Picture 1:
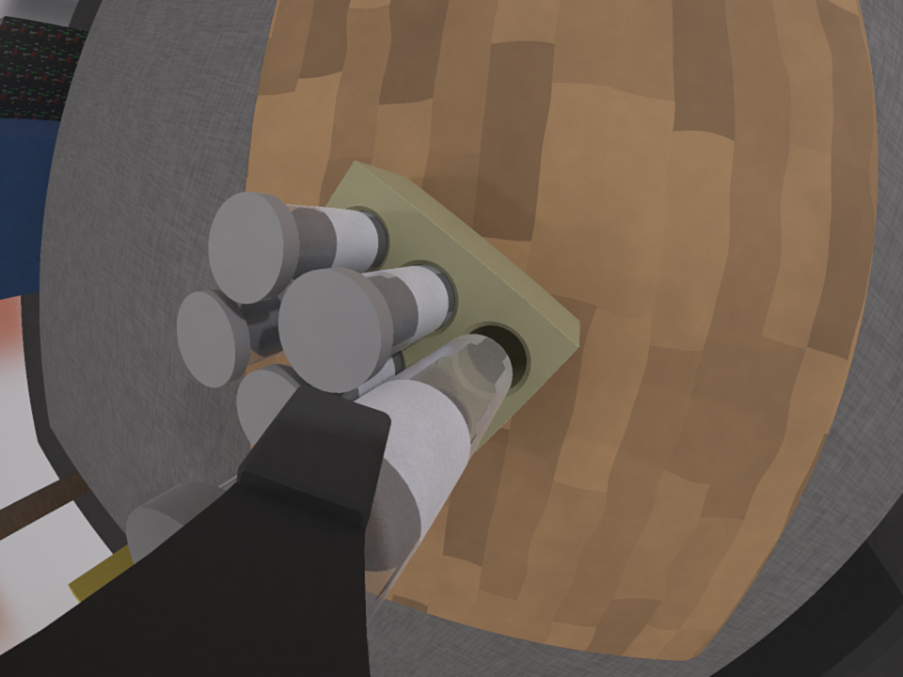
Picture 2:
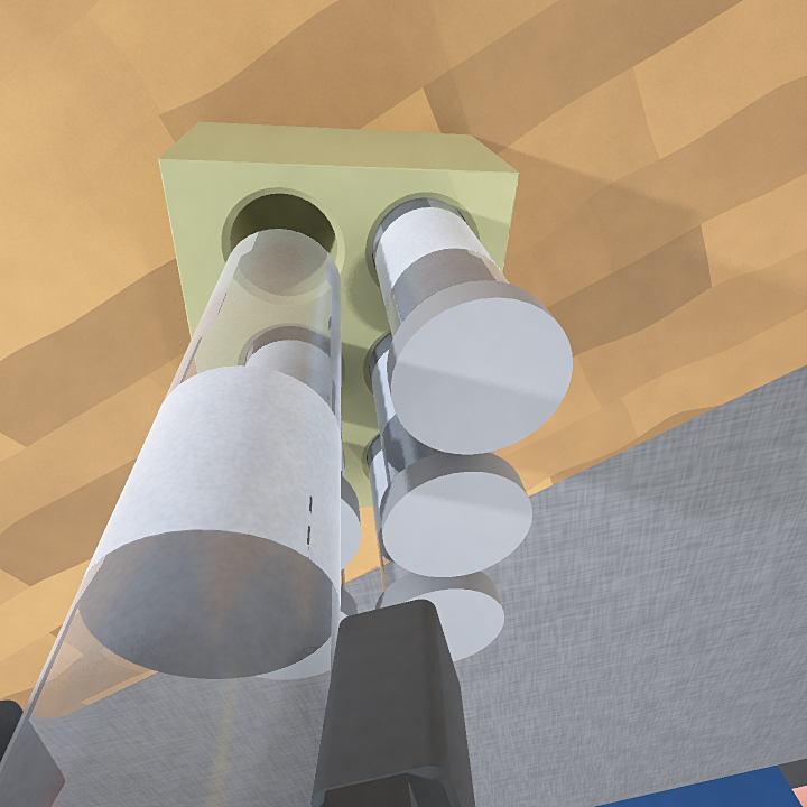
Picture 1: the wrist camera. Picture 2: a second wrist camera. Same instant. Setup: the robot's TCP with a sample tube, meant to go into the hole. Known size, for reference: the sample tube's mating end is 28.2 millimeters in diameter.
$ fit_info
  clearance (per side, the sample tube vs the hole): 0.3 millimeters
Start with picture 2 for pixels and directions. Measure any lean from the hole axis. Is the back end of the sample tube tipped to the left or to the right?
left
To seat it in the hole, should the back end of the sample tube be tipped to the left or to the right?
right
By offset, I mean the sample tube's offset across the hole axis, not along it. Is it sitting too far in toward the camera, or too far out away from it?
Too far out away from it
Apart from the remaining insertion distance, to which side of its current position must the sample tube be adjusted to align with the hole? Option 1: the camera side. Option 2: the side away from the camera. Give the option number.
1
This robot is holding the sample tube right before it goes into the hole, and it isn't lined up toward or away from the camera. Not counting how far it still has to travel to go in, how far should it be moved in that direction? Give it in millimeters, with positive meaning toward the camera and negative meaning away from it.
+2.0 mm
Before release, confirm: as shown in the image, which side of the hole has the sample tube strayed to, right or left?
Right
